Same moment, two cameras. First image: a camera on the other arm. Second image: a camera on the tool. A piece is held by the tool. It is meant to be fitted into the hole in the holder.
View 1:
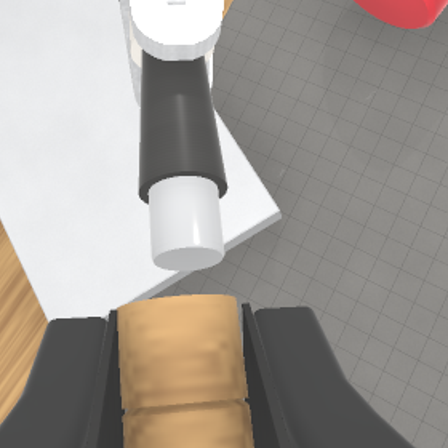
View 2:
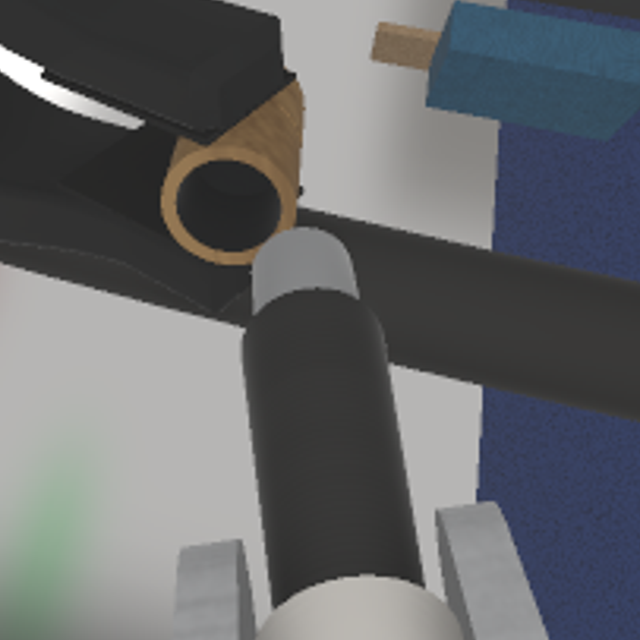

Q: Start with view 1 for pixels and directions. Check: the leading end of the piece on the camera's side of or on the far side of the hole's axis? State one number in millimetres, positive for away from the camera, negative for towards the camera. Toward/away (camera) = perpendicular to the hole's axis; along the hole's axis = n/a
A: 8.6
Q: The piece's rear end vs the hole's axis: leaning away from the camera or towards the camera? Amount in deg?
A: away, 8°
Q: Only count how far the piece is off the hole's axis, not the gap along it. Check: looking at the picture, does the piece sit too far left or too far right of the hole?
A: Too far right
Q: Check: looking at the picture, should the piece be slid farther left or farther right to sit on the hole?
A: Farther left
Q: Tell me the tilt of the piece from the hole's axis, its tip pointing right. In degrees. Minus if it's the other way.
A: -1
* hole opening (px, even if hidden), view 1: (176, 304)
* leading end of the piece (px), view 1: (188, 259)
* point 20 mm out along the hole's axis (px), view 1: (162, 161)
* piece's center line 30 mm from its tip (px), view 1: (175, 90)
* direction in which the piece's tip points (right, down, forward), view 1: [0.05, 0.87, -0.49]
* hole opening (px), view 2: (228, 206)
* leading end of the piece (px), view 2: (301, 268)
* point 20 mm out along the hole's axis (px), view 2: (202, 335)
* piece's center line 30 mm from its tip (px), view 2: (340, 539)
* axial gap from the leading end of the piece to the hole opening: 7.4 mm
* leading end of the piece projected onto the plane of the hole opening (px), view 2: (304, 224)
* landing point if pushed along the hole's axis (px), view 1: (193, 311)
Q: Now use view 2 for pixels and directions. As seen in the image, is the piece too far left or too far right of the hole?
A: Too far right
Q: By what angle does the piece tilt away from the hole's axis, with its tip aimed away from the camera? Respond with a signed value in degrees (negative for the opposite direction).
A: 0
